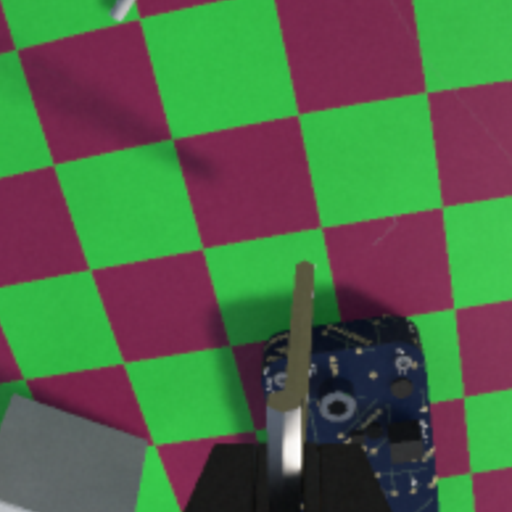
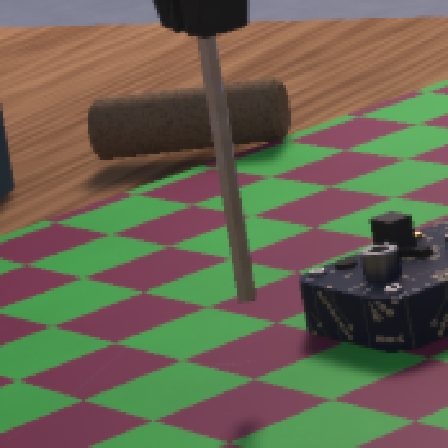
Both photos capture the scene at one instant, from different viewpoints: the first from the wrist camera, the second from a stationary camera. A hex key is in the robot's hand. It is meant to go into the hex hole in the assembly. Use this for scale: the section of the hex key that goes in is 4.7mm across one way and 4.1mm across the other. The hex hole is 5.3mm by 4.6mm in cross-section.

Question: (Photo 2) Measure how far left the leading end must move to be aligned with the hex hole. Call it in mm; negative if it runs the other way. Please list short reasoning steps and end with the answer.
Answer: Leading end at (247, 300), hex hole at (378, 249)
Gap along the axis ≈ 0.2 mm
Pushed straight in, it lands at (247, 301)
Its miss has a component of 137.6 px left
Scale that way ≈ 4.31 px/mm
Offset = 137.6 / 4.31 = 31.9 mm
Answer: -31.9
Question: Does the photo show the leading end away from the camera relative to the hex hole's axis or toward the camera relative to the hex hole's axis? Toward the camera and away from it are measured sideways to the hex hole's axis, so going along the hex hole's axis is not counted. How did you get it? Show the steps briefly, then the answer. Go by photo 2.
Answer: Photo 2: leading end at (247, 300), hex hole at (378, 249)
Photo 1: leading end at (305, 268), hex hole at (337, 408)
Let g be the gap along the axis, d the offset away from photo 2's camera, and s the offset to the right in photo 2
s ≈ -31.9 mm
In photo 2 it looks -6.2 mm out along the axis: 0.96 g + 0.27 d + 0.01 s = -6.2
In photo 1 it looks -4.8 mm across the axis (right is positive): 0.87 d - 0.49 s = -4.8
Solving: g = 0.5 mm, d = -23.5 mm
Answer: toward
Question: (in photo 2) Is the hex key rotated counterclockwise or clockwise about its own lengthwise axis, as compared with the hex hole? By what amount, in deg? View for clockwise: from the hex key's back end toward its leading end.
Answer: Can't tell exactly from this view: probably between 15 degrees clockwise and 18 degrees counterclockwise. A closer look or another angle would help.
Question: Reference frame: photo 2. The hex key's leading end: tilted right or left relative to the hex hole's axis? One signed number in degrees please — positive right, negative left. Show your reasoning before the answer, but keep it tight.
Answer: Leading end at (247, 300)
50 mm back along its center line: (214, 86)
If it were straight, that would be at (210, 84)
The difference has a component of 3.6 px right
At about 4.4 px/mm, that's 3.6 / 4.4 = 0.8 mm
Its back end leans asin(0.8 / 50) = 1° that way, so its leading end points left
Answer: -1
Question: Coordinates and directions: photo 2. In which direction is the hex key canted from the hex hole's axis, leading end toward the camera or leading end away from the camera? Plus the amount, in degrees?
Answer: 3 degrees away
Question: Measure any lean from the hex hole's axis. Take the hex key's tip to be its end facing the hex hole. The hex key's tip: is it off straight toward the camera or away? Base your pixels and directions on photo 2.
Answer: Away, by 3°.
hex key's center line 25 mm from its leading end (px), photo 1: (300, 333)
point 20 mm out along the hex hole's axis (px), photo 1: (341, 464)
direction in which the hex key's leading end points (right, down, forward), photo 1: [0.05, -0.55, 0.84]
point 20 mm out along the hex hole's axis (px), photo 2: (364, 166)
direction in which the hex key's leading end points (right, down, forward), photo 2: [0.15, 0.99, 0.06]
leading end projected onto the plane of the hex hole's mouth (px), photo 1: (305, 268)
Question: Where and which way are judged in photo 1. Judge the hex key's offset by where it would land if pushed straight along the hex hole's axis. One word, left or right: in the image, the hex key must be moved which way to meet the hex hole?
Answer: right
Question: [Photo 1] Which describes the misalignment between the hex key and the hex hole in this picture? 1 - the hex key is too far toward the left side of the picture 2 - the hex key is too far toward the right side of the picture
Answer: 1
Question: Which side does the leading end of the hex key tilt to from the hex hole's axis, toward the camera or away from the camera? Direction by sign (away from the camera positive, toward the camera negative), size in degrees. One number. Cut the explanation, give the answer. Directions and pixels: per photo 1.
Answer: 0
